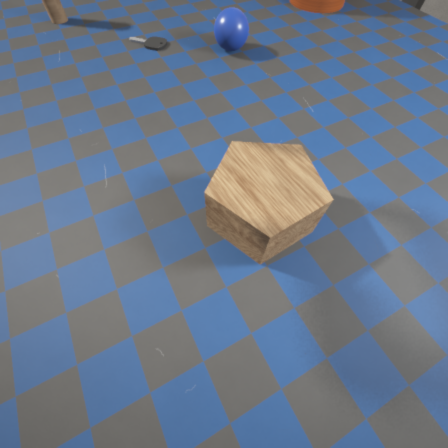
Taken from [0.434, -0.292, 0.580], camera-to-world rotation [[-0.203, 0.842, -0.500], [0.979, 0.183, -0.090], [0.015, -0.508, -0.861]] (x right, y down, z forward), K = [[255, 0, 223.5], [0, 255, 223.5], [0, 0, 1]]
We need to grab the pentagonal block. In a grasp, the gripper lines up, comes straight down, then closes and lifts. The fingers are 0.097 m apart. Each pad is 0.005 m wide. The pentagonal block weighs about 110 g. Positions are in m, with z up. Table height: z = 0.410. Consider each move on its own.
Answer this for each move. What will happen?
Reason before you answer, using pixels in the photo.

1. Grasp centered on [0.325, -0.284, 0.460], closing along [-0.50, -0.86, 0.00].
Open fingertips: [211, 139] and [338, 222]
Their height above the table: 0.050 m
Way in: clear.
Between the pads: nothing. They close 0.008 m short of it.
Answer: The fingers miss it, and close on air.

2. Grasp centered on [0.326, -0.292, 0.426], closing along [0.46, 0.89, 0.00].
Open fingertips: [200, 174] and [307, 245]
Their height above the table: 0.016 m
Way in: clear.
The fingers overlap it by 0.026 m from their tips.
Width at the pads: 0.067 m
Once gripped, the pads press on it about 20° from head-on.
Weight: about 110 g
Center of mass: [263, 198], 0.009 m horizontally from the middle of where it's gripped
The pads can hold that.
Answer: It's held firmly, and lifts cleanly.

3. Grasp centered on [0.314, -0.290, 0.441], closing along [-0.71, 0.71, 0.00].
Open fingertips: [198, 212] and [308, 155]
Their height above the table: 0.031 m
Way in: clear.
The fingers overlap it by 0.011 m from their tips.
Width at the pads: 0.079 m
Once gripped, the pads press on it about 20° from head-on.
Weight: about 110 g
Center of mass: [263, 198], 0.009 m horizontally from the middle of where it's gripped
The pads can hold that.
Answer: It's held firmly, and lifts cleanly.

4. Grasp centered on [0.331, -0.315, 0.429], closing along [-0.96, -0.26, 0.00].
Open fingertips: [215, 155] and [222, 267]
Their height above the table: 0.019 m
Way in: clear.
The fingers overlap it by 0.023 m from their tips.
They meet a corner or a slope.
That's too steep for friction to hold.
Answer: It slips out as the fingers close.

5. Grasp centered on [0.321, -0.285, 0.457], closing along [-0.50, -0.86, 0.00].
Open fingertips: [211, 138] and [334, 218]
Their height above the table: 0.047 m
Way in: clear.
Between the pads: nothing. They close 0.005 m short of it.
Answer: The fingers miss it, and close on air.

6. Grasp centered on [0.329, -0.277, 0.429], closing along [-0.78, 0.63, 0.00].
Open fingertips: [217, 251] and [315, 179]
Their height above the table: 0.019 m
Way in: clear.
The fingers overlap it by 0.023 m from their tips.
Width at the pads: 0.066 m
Once gripped, the pads press on it about 20° from head-on.
Weight: about 110 g
Center of mass: [263, 198], 0.011 m horizontally from the middle of where it's gripped
The pads can hold that.
Answer: It's held firmly, and lifts cleanly.

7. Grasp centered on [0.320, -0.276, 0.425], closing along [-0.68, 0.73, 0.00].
Open fingertips: [216, 234] and [322, 179]
Their height above the table: 0.015 m
Way in: clear.
The fingers overlap it by 0.027 m from their tips.
Width at the pads: 0.069 m
Once gripped, the pads press on it about 20° from head-on.
Weight: about 110 g
Center of mass: [263, 198], 0.006 m horizontally from the middle of where it's gripped
The pads can hold that.
Answer: It's held firmly, and lifts cleanly.

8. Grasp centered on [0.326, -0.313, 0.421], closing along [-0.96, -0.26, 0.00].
Open fingertips: [218, 159] and [226, 266]
Their height above the table: 0.011 m
Way in: clear.
The fingers overlap it by 0.031 m from their tips.
They meet a corner or a slope.
That's too steep for friction to hold.
Answer: It slips out as the fingers close.
